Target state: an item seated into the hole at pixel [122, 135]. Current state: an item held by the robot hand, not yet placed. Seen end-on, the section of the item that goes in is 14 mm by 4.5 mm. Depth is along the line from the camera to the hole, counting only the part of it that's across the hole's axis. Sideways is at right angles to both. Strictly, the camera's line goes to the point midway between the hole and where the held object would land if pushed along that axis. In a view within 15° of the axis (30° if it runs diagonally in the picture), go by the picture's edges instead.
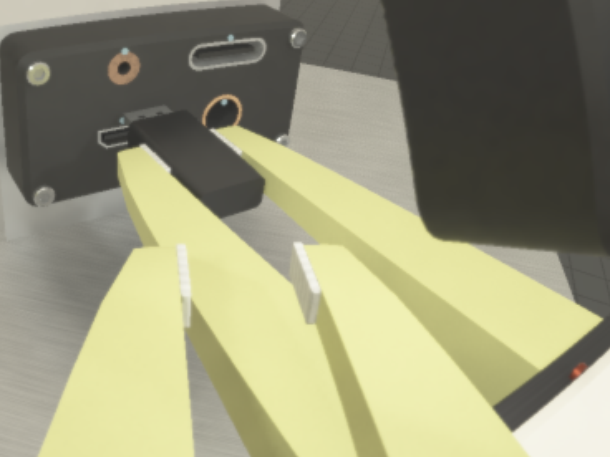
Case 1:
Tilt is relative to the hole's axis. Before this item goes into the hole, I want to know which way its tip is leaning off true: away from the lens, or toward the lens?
Toward the lens
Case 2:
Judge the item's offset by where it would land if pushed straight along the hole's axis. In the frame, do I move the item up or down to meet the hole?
down
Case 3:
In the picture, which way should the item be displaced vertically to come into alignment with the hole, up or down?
Down
